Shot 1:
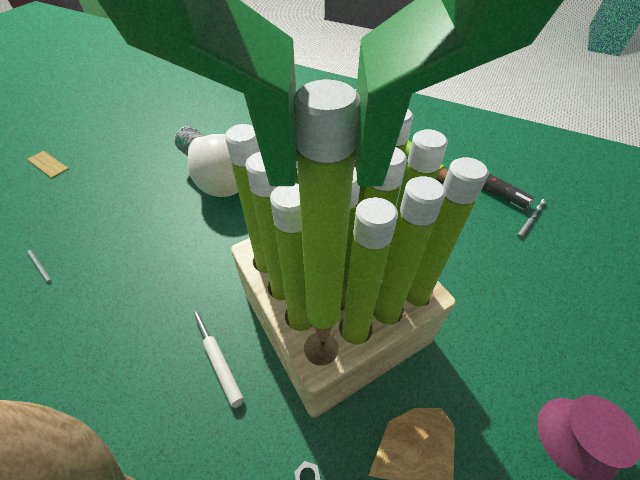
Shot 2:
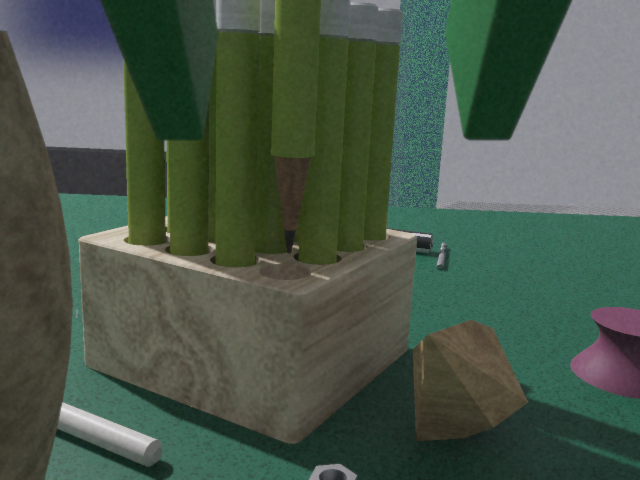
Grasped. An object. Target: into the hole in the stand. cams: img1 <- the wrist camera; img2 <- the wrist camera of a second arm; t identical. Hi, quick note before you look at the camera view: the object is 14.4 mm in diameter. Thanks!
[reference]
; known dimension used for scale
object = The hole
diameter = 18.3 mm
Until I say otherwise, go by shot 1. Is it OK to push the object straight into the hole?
Yes. It's lined up and straight, so push it straight in.
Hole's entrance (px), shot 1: [321, 348]
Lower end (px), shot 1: [322, 344]
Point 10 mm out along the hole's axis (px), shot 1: [321, 340]
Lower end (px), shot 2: [289, 252]
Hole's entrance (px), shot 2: [285, 271]
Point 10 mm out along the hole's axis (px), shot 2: [286, 244]
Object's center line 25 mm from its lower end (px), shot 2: [291, 181]
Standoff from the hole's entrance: 7.0 mm
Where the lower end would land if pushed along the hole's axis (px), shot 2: [288, 272]
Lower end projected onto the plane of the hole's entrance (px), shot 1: [322, 349]
